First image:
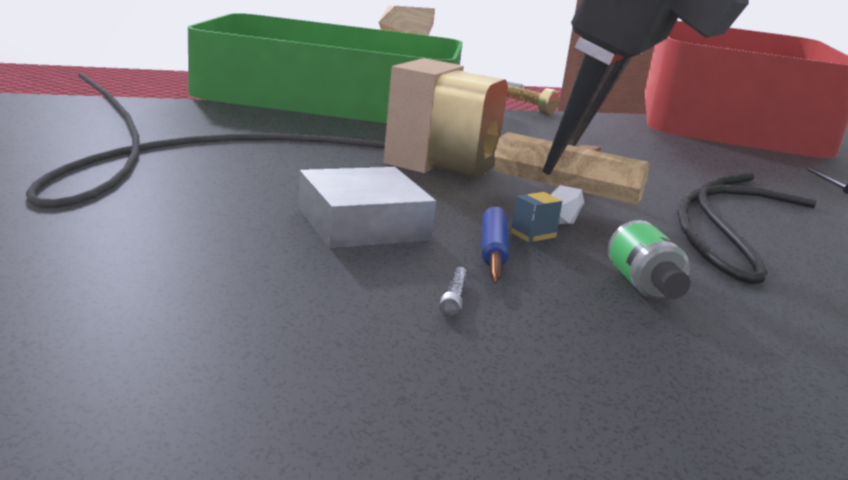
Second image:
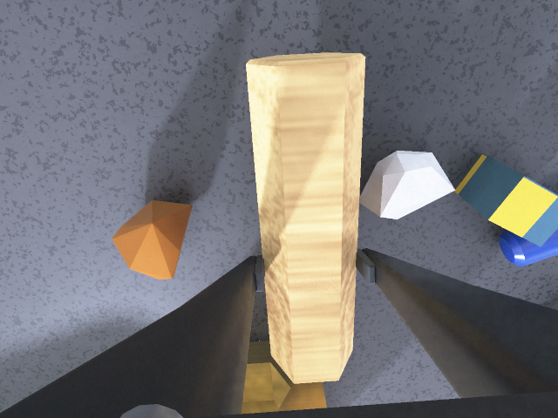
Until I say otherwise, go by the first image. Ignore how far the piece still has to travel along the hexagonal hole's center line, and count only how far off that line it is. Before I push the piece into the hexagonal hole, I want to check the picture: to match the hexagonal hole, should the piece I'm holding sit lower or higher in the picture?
higher

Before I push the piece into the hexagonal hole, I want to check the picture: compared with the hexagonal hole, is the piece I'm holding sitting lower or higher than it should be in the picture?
lower

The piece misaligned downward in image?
Yes

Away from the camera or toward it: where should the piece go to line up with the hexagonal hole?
Away from it
